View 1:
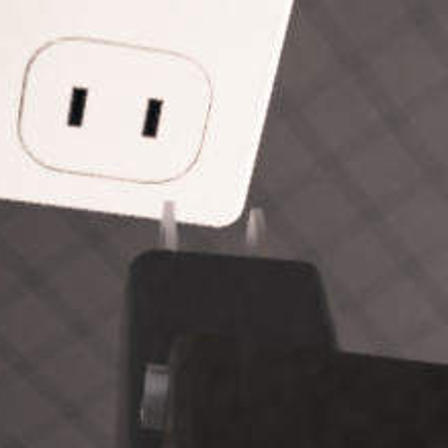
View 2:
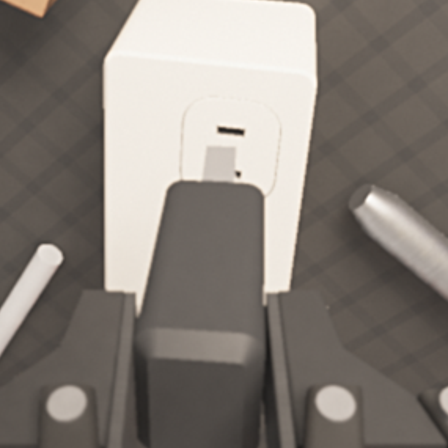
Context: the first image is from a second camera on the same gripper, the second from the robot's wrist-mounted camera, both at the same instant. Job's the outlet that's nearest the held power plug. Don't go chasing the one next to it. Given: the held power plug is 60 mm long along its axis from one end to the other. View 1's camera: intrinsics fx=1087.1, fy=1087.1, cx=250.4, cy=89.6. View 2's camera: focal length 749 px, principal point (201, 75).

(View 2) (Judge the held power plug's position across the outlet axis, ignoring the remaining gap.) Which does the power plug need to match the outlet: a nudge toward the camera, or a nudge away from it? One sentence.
It needs a nudge away from the camera.
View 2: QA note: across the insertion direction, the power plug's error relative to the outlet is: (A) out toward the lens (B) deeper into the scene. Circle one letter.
A
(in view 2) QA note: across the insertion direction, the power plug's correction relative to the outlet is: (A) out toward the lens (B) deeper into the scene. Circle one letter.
B
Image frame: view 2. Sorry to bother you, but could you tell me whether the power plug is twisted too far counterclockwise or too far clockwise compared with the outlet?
Counterclockwise
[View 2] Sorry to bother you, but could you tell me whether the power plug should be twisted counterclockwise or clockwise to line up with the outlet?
Clockwise
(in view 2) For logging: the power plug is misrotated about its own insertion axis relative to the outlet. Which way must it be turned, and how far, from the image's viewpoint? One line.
clockwise 3 degrees
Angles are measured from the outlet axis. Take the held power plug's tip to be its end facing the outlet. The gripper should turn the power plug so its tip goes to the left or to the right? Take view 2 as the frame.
So the tip goes to the right.
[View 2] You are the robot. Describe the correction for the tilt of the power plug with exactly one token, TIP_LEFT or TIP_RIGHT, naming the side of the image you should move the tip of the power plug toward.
TIP_RIGHT
